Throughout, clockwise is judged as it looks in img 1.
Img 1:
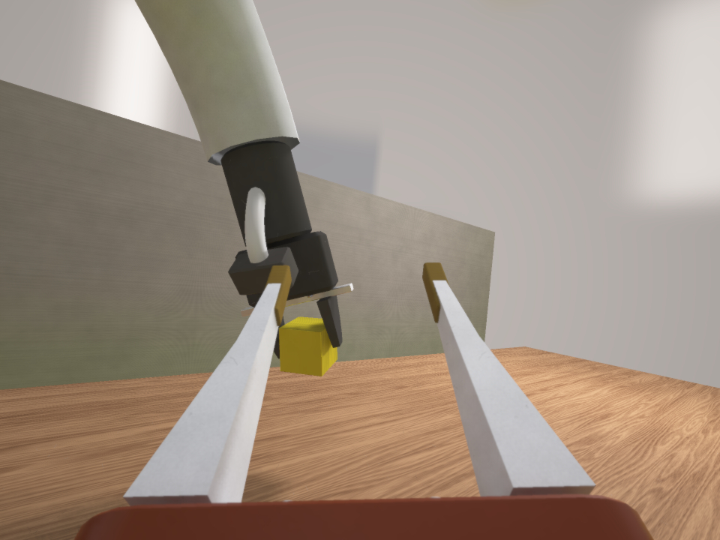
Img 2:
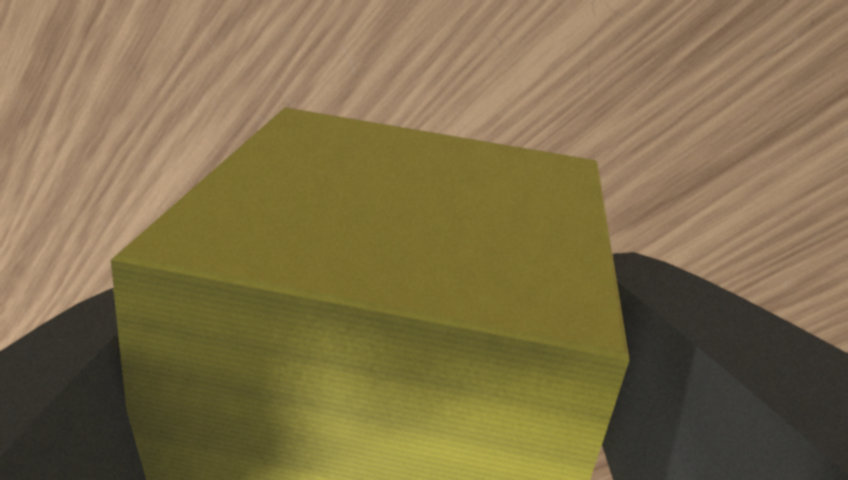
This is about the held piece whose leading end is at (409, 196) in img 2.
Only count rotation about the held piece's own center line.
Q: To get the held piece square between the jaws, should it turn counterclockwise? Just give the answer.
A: Yes
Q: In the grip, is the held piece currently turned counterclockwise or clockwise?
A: Clockwise
